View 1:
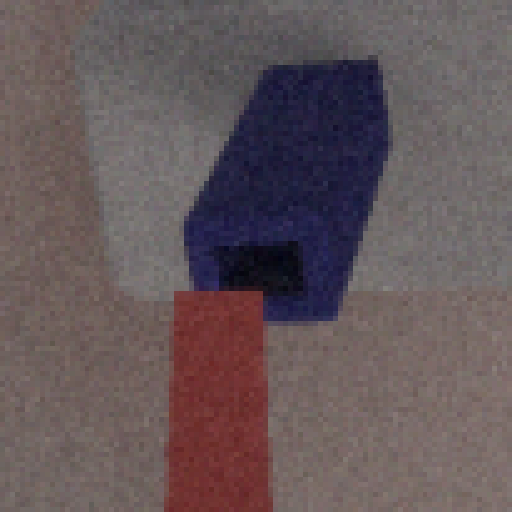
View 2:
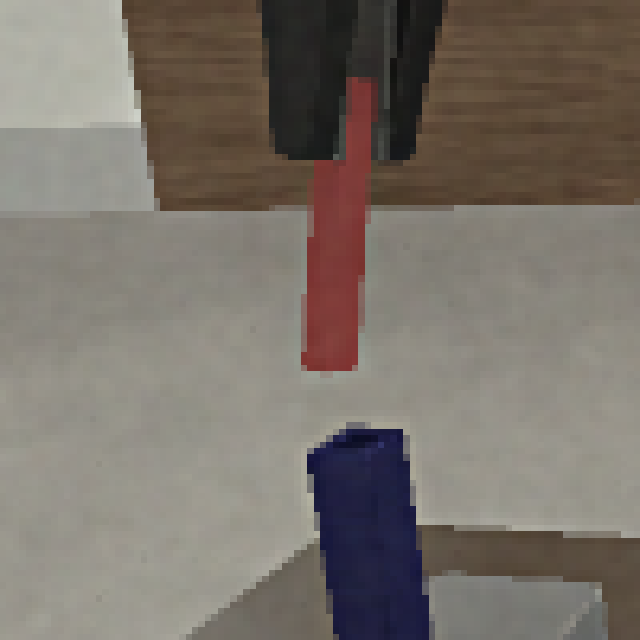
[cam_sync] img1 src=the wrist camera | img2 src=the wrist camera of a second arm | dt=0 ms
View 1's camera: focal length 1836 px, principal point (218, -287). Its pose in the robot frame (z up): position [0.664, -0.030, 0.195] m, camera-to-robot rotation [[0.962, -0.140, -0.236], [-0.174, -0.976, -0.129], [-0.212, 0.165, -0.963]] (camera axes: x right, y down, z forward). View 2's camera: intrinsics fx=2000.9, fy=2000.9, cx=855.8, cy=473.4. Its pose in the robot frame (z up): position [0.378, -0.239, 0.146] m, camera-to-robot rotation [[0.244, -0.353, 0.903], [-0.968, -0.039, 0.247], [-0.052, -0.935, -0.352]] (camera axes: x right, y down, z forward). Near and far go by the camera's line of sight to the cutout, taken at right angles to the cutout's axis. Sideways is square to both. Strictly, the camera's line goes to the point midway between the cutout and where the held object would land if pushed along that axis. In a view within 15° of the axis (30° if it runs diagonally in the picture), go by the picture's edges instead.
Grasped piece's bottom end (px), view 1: (218, 314)
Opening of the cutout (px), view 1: (258, 272)
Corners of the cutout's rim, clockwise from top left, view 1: (211, 247), (297, 243), (306, 297), (220, 301)
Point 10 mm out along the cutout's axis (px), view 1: (234, 330)
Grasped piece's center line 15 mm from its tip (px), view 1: (218, 434)
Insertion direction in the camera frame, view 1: [0.21, -0.17, 0.96]
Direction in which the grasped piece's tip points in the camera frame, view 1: [0.00, -0.25, 0.97]
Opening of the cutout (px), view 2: (355, 440)
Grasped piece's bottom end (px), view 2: (329, 368)
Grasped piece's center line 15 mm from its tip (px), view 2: (335, 264)
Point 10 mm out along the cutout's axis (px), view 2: (345, 375)
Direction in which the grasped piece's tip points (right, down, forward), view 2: [-0.11, 0.97, 0.20]
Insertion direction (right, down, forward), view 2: [0.05, 0.93, 0.35]
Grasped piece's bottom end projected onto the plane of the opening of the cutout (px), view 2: (340, 441)
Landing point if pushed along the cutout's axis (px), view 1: (246, 251)
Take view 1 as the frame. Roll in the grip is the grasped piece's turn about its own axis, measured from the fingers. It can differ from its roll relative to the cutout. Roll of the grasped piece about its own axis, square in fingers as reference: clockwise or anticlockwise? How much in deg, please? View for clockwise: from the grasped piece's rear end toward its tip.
0.0°
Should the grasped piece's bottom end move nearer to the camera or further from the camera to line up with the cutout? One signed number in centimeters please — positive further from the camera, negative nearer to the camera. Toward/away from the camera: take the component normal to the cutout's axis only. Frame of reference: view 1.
0.13
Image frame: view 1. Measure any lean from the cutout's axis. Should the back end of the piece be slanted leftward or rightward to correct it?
It should be slanted leftward.
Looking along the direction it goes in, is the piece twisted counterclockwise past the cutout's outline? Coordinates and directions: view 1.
No.
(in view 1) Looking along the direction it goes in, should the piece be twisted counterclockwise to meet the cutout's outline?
Yes.
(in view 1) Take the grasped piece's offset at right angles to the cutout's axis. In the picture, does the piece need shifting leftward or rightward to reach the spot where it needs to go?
It needs shifting rightward.
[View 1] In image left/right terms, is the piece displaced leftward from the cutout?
Yes
